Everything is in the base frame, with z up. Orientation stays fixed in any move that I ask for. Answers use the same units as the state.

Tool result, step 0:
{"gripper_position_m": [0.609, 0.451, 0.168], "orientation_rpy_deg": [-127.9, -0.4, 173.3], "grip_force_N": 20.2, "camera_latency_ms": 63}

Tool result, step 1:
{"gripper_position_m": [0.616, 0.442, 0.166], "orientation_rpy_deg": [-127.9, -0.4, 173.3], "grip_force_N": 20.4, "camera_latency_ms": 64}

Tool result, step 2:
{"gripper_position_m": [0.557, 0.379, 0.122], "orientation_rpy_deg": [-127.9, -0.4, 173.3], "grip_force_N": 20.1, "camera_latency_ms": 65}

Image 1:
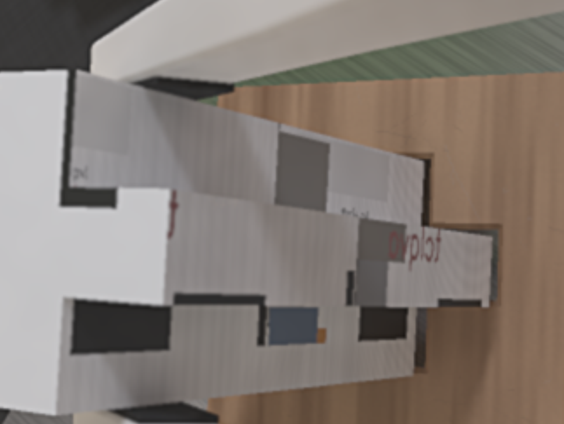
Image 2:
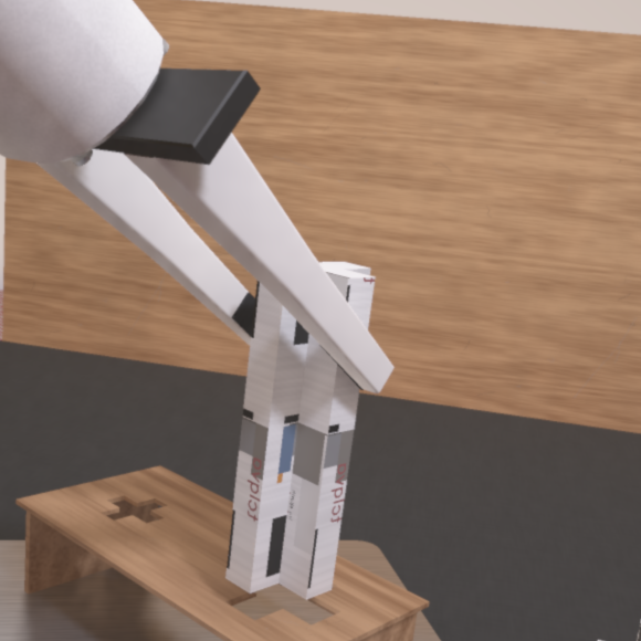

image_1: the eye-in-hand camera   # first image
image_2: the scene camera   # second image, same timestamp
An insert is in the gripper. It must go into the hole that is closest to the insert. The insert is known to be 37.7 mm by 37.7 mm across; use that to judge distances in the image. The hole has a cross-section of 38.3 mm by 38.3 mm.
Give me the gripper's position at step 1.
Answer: [0.616, 0.442, 0.166]
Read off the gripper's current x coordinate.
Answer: 0.557 m
